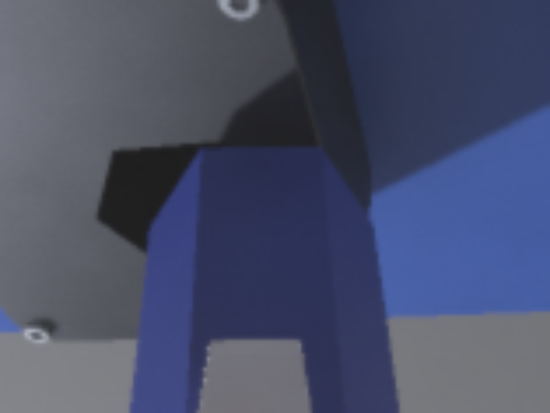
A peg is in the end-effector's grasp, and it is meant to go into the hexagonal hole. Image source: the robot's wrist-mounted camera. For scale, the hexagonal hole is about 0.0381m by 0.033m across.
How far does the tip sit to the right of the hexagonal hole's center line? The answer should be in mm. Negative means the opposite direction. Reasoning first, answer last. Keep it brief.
Tip at (261, 226), hexagonal hole at (195, 212)
Gap along the axis ≈ 5.1 mm
Pushed straight in, it lands at (265, 203)
Its miss has a component of 67.3 px to the right
Scale that way ≈ 5.79 px/mm
Offset = 67.3 / 5.79 = 11.6 mm
Final answer: 11.6
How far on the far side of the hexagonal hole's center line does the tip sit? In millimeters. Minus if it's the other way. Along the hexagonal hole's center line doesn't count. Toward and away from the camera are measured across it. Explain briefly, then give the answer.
Tip at (261, 226), hexagonal hole at (195, 212)
Gap along the axis ≈ 5.1 mm
Pushed straight in, it lands at (265, 203)
Its miss has a component of 22.0 px nearer to the camera
Scale that way ≈ 3.75 px/mm
Offset = 22.0 / 3.75 = 5.9 mm
Final answer: -5.9
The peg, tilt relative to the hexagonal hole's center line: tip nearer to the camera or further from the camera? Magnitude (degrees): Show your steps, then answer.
Tip at (261, 226)
20 mm back along its center line: (263, 311)
If it were straight, that would be at (246, 323)
The difference has a component of 13.3 px nearer to the camera
At about 3.68 px/mm, that's 13.3 / 3.68 = 3.6 mm
Its back end leans asin(3.6 / 20) = 10° that way, so its tip points further from the camera
Final answer: further, 10°
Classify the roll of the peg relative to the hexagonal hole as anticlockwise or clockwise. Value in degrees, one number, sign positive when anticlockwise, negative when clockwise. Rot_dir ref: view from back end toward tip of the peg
-13
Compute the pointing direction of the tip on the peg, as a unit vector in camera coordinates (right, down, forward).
[-0.01, -0.68, 0.74]
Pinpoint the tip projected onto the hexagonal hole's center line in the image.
(190, 234)
